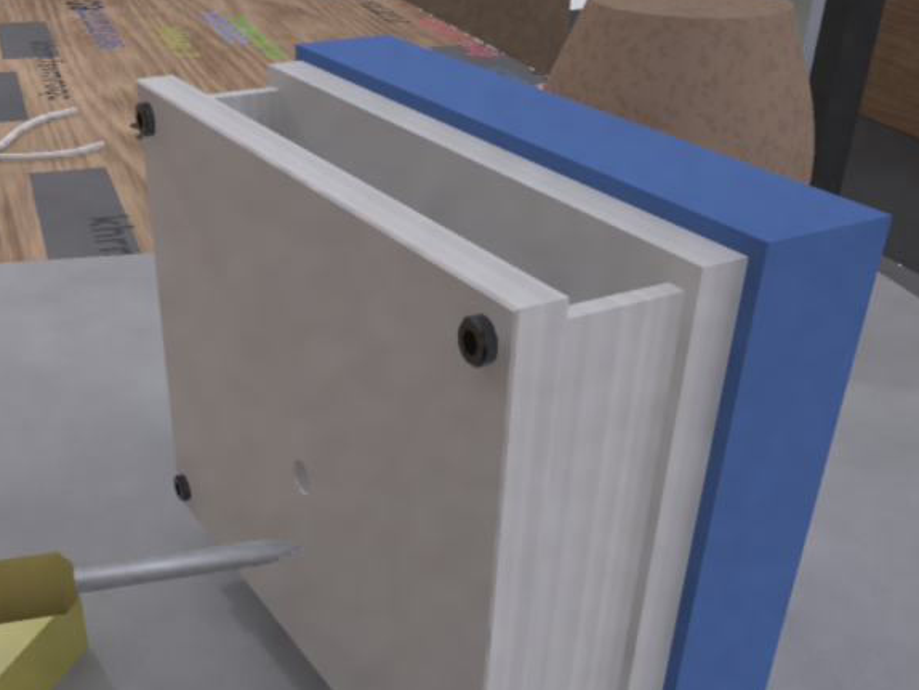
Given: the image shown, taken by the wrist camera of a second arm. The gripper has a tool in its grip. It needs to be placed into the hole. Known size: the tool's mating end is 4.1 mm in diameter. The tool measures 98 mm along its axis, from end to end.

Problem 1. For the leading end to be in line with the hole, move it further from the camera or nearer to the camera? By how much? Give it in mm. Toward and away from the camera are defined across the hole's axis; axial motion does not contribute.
Nearer, 2.1 mm

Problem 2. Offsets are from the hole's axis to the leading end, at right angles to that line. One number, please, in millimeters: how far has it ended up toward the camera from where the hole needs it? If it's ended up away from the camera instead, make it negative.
-2.1 mm

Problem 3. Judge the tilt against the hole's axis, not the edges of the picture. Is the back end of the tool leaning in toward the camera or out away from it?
away

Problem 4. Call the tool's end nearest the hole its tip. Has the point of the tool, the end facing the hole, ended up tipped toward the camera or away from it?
Toward the camera

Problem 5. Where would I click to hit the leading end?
(304, 546)

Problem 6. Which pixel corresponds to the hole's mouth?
(300, 476)

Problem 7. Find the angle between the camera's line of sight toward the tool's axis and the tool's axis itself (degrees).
80 degrees

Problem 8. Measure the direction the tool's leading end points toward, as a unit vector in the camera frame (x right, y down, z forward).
[0.96, -0.15, 0.23]

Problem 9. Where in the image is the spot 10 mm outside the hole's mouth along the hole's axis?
(243, 492)

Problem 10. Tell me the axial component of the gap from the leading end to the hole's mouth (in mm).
1.9 mm

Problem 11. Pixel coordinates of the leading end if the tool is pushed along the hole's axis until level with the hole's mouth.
(315, 543)

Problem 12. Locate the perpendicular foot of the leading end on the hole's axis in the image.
(290, 479)
